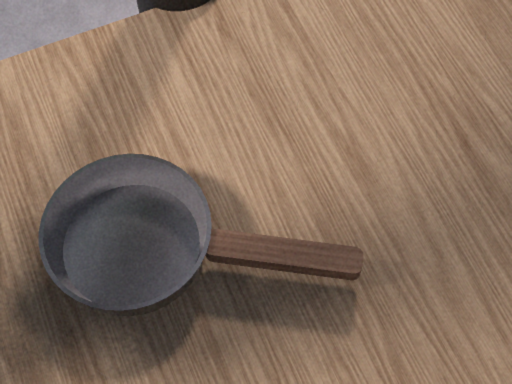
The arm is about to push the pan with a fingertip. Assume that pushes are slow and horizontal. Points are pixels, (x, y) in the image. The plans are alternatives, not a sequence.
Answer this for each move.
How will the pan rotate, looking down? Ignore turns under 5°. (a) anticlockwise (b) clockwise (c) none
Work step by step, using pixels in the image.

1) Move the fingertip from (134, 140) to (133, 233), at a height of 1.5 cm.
Center of mass: (142, 242)
Looking along the push, its line passes 0.7 cm right of the center of mass.
Pushing on the right turns it counterclockwise.
Answer: a

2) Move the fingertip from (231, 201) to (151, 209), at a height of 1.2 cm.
Center of mass: (142, 242)
Looking along the push, its line passes 2.8 cm right of the center of mass.
Pushing on the right turns it counterclockwise.
Answer: a
